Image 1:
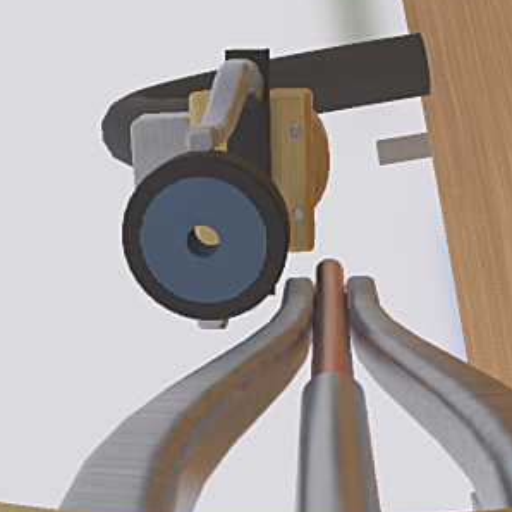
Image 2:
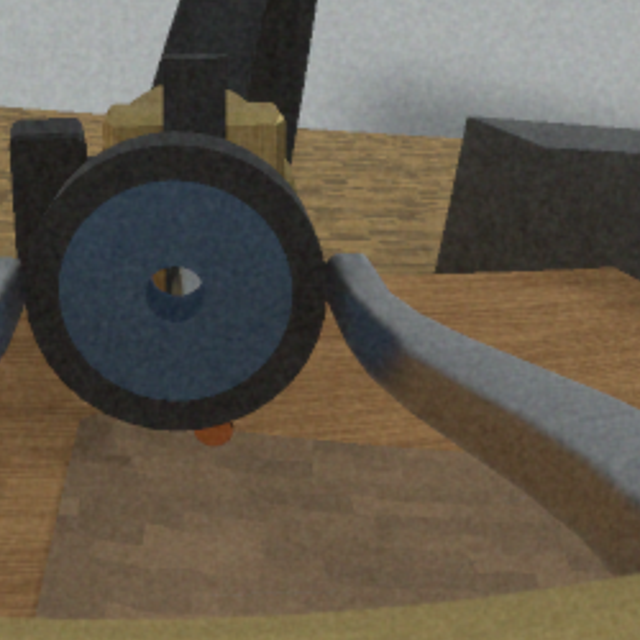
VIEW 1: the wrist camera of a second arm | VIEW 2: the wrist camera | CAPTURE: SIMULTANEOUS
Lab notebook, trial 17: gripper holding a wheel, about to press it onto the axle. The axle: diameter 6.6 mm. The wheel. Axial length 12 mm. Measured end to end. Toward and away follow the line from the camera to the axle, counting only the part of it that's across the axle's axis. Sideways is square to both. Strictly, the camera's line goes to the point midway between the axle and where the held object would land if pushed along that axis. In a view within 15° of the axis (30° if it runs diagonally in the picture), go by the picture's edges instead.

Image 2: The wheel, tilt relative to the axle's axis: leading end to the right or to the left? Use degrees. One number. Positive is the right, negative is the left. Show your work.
Leading end at [177, 269]
10 mm back along its center line: [175, 291]
If it were straight, that would be at [178, 291]
The difference has a component of 2.5 px to the left
At about 7.22 px/mm, that's 2.5 / 7.22 = 0.3 mm
Its rear end leans asin(0.3 / 10) = 2° that way, so its leading end points to the right
Answer: 2

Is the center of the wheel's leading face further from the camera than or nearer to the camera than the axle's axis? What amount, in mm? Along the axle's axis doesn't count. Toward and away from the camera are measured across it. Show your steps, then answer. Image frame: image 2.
Image 2: leading end at [177, 269], axle at [214, 430]
Image 1: leading end at [202, 241], axle at [329, 271]
Let g be the gap along the axis, d the offset away from image 2's camera, and s the offset to the right in image 2
s ≈ -3.9 mm
In image 2 it looks -24.2 mm out along the axis: 0.45 g + 0.89 d + 0.02 s = -24.2
In image 1 it looks -30.8 mm across the axis (right is positive): 1.0 d - 0.05 s = -30.8
Solving: g = 7.7 mm, d = -31.0 mm
Answer: 31.0 mm nearer

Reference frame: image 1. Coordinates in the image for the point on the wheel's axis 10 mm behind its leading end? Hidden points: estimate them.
[209, 231]

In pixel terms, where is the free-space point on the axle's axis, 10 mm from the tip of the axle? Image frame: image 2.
[217, 458]

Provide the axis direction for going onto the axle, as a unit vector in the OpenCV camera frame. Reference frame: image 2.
[-0.07, -0.11, 0.99]

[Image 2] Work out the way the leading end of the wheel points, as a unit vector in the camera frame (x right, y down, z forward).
[-0.03, -0.11, 0.99]

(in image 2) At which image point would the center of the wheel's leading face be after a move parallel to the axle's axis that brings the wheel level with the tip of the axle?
[177, 254]

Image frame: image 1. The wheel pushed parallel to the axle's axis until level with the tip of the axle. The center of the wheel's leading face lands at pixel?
[196, 250]
